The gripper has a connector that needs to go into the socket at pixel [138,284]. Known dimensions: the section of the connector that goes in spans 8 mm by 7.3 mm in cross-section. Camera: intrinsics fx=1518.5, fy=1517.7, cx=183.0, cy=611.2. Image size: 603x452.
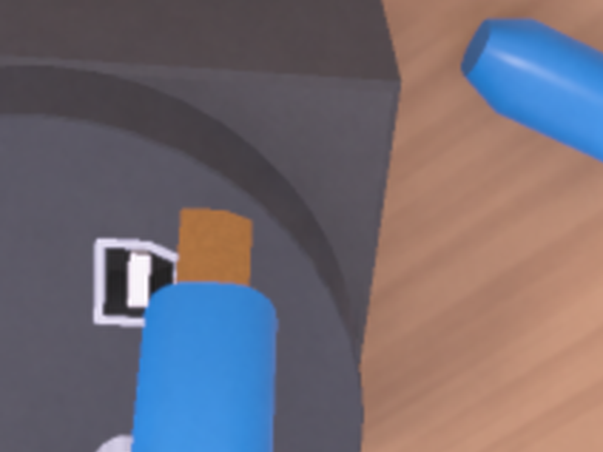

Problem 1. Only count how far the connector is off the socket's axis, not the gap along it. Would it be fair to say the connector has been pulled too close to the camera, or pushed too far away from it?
pulled
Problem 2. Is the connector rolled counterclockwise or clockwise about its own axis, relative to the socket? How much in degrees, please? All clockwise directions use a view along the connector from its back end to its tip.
2° counterclockwise
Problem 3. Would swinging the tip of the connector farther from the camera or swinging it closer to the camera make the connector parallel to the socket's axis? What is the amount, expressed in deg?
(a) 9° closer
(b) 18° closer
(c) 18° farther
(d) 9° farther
c
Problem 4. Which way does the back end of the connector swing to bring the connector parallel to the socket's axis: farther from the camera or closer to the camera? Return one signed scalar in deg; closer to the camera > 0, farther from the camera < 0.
18
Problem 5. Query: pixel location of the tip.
(216, 237)
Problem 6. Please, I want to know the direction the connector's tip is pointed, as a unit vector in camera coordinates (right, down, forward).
[0.06, -0.84, 0.54]
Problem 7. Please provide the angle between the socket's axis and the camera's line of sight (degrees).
27
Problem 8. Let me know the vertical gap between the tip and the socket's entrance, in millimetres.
12
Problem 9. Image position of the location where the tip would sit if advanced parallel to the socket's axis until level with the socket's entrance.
(217, 190)
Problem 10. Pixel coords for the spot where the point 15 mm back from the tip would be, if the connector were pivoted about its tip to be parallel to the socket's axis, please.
(214, 304)
